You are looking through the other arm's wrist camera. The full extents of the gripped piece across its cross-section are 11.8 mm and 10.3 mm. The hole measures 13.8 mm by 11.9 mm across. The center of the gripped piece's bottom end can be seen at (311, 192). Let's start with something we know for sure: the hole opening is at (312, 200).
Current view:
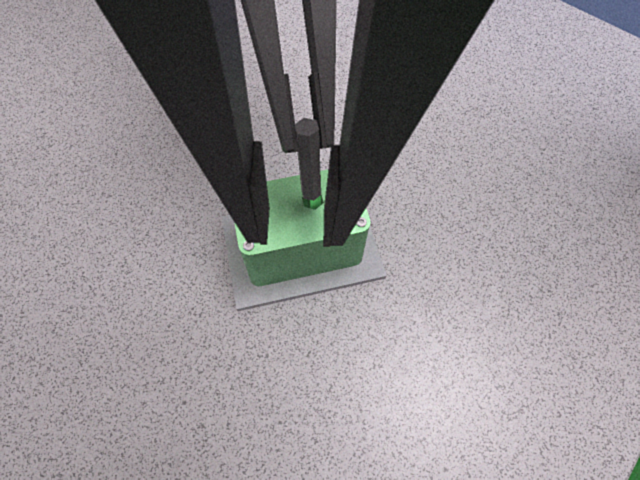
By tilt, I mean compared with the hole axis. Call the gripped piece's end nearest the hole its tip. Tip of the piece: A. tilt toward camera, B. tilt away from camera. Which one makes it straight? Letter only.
B
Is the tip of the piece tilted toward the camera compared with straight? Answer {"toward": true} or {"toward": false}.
{"toward": true}
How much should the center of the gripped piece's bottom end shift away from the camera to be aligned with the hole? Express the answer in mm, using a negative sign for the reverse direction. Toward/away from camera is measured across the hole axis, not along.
3
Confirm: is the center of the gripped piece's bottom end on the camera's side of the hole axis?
yes
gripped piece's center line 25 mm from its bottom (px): (309, 164)
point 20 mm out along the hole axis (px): (312, 180)
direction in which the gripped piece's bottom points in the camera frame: [0.02, 0.49, 0.87]
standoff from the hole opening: 13 mm
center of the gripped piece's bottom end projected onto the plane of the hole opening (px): (311, 204)
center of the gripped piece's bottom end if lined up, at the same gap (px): (312, 187)
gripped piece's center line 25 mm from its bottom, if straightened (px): (310, 165)
